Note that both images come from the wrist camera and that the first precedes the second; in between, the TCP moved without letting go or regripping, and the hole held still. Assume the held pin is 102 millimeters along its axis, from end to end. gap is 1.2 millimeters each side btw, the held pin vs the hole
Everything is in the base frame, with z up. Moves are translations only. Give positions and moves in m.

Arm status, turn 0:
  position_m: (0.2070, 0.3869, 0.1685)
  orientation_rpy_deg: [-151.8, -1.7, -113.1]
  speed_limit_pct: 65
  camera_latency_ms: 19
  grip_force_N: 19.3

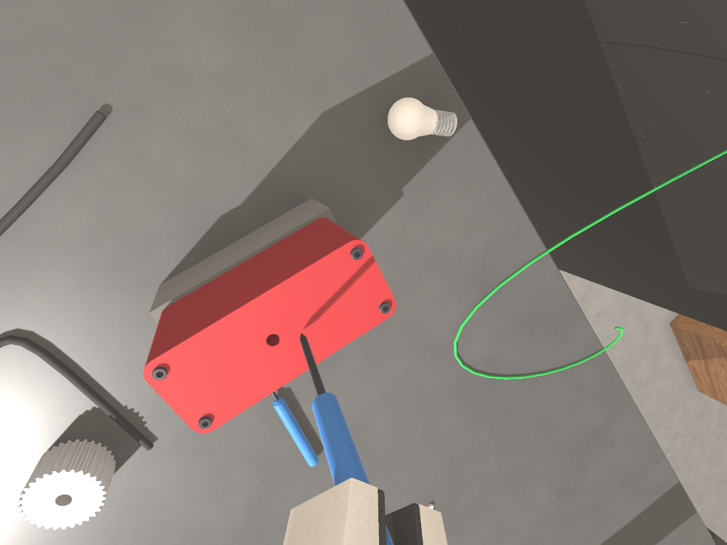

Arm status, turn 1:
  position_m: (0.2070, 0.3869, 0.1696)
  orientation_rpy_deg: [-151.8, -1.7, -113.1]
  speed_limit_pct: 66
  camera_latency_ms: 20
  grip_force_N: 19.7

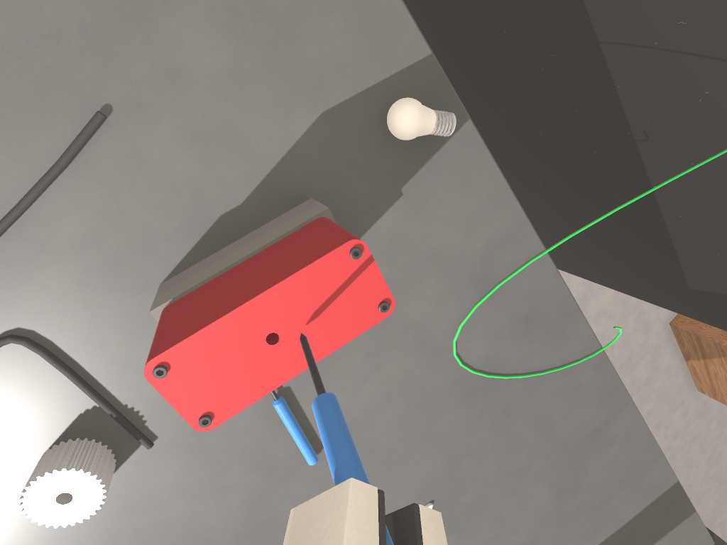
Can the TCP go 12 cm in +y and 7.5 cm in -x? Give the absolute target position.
(0.1320, 0.5069, 0.1696)
